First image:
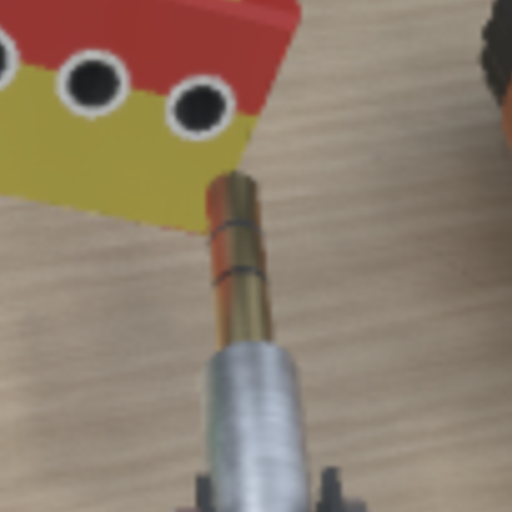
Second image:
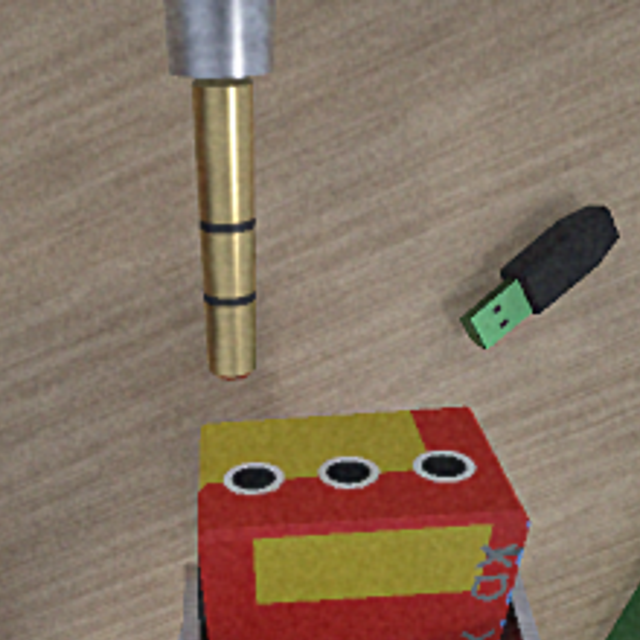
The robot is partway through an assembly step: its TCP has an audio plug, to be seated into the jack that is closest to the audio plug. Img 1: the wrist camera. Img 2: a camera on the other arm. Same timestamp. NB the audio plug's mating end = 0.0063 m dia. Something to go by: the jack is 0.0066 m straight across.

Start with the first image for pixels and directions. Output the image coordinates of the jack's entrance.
(199, 108)
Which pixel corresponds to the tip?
(231, 188)
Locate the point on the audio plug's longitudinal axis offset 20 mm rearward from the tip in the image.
(242, 310)
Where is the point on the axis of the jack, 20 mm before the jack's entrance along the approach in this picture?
(213, 218)
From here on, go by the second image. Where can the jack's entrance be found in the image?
(253, 478)
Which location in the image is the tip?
(232, 373)
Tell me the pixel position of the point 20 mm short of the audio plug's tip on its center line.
(225, 189)
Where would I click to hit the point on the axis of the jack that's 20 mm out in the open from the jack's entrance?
(246, 336)
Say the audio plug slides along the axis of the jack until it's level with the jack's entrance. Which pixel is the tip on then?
(239, 484)
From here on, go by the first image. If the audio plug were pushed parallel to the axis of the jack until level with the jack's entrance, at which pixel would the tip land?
(219, 102)
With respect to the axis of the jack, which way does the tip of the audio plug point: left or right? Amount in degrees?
1.9° right
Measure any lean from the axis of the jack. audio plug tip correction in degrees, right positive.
-1.9
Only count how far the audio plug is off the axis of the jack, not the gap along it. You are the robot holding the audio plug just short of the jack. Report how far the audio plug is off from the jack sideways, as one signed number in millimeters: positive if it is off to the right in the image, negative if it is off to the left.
+2.5 mm
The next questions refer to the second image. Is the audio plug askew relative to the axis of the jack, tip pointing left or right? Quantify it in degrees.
1.8° left
